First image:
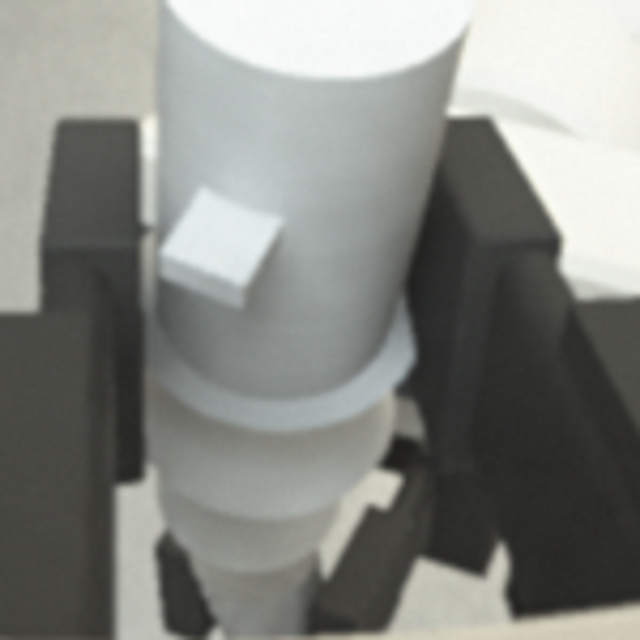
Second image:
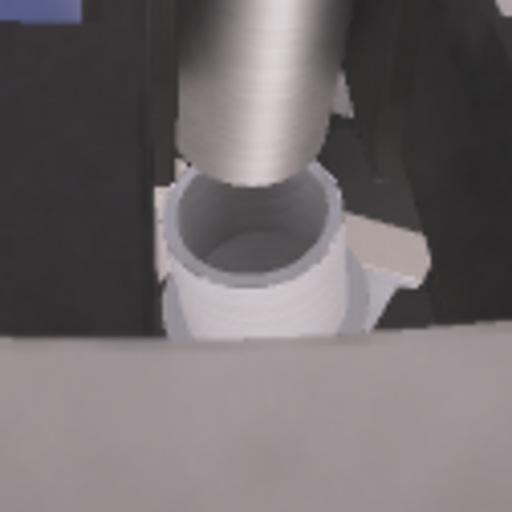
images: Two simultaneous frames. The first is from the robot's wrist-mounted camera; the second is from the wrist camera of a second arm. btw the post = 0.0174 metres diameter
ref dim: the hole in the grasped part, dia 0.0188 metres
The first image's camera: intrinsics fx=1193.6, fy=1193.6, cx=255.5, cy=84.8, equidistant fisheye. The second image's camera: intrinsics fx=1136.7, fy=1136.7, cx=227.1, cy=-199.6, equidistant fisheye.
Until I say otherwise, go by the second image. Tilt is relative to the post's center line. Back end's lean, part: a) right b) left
a

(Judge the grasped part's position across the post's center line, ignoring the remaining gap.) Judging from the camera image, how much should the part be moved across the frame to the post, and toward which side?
1.9 mm toward the left

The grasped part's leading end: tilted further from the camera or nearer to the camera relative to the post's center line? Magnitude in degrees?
4° further

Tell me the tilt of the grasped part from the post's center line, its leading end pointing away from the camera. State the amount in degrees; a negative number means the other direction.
4
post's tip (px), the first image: (253, 546)
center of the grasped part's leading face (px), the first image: (249, 488)
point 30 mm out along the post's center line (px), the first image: (223, 447)
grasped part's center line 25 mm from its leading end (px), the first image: (263, 381)
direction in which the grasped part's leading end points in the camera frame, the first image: [-0.07, 0.72, 0.69]
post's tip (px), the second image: (248, 118)
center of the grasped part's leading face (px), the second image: (252, 211)
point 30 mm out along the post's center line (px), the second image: (231, 248)
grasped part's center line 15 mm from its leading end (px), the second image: (261, 274)
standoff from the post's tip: 20.1 mm
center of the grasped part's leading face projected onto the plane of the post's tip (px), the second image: (265, 119)
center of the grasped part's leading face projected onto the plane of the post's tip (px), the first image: (266, 549)
